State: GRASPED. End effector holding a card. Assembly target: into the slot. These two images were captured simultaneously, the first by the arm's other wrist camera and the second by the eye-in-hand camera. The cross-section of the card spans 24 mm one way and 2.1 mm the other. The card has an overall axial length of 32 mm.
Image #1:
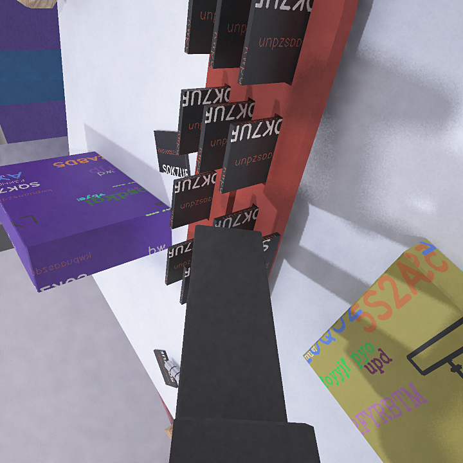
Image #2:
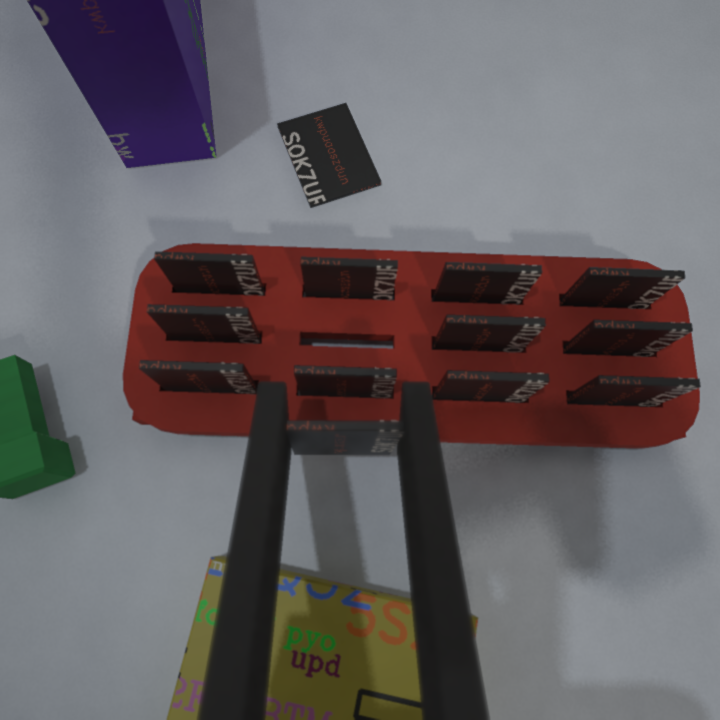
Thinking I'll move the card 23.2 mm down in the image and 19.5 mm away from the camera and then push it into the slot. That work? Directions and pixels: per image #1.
Not yet. That move goes the wrong way. Tilt the card's rear end 2° down in the image, pivoting on its leading end. Move the card 23.2 mm up in the image and 19.5 mm away from the camera. Then push it straight in.
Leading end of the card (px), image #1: [271, 258]
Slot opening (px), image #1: [228, 212]
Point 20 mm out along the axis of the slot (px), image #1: [188, 225]
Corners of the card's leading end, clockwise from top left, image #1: [277, 231], [281, 235], [266, 283], [263, 280]
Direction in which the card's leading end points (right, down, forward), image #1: [0.79, -0.24, 0.56]
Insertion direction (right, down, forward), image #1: [0.78, -0.27, 0.56]
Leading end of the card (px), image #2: [342, 451]
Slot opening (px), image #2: [347, 340]
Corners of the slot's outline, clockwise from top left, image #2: [299, 331], [394, 334], [394, 348], [299, 345]
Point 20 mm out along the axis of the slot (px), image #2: [347, 313]
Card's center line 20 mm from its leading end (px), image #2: [344, 436]
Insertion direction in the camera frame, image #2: [-0.03, 0.28, 0.96]
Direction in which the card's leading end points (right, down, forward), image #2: [-0.05, 0.31, 0.95]
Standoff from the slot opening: 2.4 mm
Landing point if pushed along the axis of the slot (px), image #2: [342, 452]
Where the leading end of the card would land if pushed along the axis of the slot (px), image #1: [276, 256]
